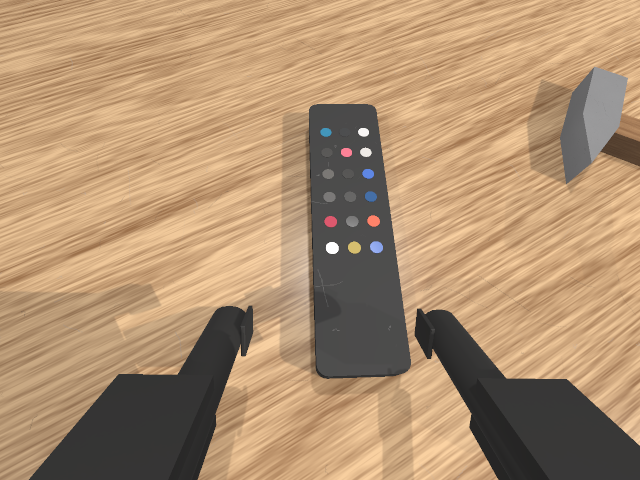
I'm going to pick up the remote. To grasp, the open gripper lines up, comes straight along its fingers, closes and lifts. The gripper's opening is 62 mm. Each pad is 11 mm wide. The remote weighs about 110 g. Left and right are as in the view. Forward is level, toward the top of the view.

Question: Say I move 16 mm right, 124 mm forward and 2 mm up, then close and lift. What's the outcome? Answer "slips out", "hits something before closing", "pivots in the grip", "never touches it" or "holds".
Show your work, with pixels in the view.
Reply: Open fingertips: (301, 81) and (419, 85)
Their height above the table: 58 mm
Way in: clear.
Between the pads: nothing. They close 48 mm short of it.
Answer: never touches it

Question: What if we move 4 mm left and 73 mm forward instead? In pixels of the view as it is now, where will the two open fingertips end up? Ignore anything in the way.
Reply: (258, 161) and (390, 165)

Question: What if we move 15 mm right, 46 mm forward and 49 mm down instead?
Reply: (298, 256) and (408, 259)
